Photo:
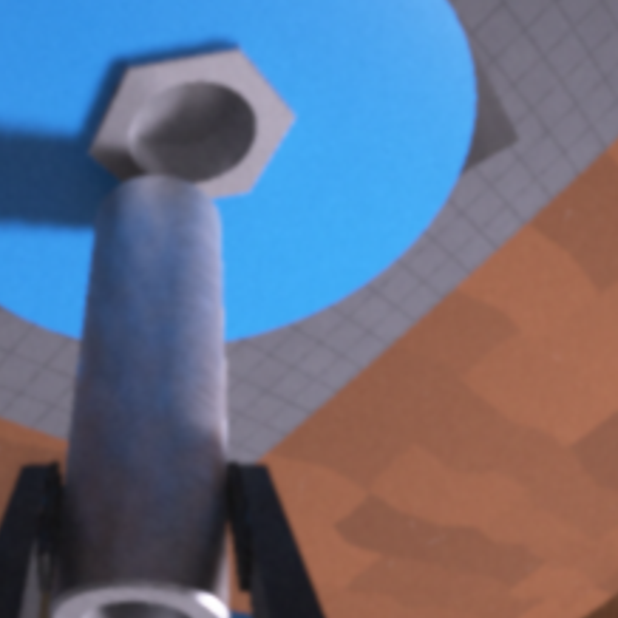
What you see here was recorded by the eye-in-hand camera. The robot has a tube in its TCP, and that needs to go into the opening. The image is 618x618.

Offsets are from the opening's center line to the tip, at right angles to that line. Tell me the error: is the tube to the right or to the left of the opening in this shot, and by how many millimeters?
To the left, 13.4 millimeters
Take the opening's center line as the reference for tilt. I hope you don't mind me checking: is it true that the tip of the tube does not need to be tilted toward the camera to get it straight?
No
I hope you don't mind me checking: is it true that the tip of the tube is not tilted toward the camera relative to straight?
Yes
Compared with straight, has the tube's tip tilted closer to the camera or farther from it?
Farther from the camera.
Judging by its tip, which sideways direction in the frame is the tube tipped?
Right
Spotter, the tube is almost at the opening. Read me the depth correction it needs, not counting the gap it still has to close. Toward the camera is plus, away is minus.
+17.0 mm
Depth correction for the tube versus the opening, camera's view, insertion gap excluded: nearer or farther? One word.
nearer
